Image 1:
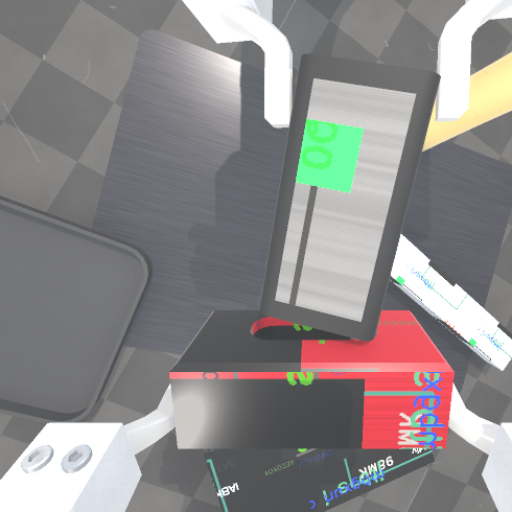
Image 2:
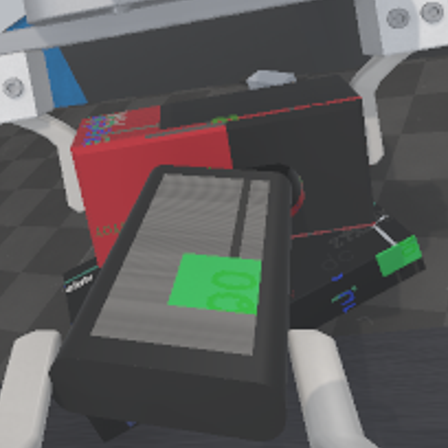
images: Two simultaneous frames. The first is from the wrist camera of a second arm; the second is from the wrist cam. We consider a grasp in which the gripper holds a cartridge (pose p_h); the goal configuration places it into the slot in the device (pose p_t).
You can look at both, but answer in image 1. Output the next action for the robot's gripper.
Swing the cartridge's rear end 11 degrees to the left, pivoting on its tip. Twist it 10 degrees anticlockwise, as seen from its rear end. Move the cartridge 6 mm further from the camera. Then guide it straight in.
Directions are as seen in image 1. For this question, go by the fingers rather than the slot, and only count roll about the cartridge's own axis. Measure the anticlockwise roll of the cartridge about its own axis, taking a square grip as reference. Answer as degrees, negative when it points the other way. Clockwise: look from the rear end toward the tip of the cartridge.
0
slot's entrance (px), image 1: (314, 327)
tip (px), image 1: (316, 320)
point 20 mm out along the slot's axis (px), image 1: (314, 264)
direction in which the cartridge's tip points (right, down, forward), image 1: [-0.19, 0.96, 0.21]
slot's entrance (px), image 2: (223, 201)
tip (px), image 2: (218, 187)
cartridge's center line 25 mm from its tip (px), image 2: (203, 243)
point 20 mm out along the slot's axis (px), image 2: (231, 242)
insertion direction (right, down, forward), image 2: [0.03, -0.27, 0.96]
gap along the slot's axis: 6 mm
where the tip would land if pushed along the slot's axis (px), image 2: (217, 177)
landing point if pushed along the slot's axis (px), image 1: (316, 338)
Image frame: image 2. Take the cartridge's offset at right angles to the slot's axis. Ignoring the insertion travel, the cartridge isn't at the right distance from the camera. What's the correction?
Move it farther from the camera.
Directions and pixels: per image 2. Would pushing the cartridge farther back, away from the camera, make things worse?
No
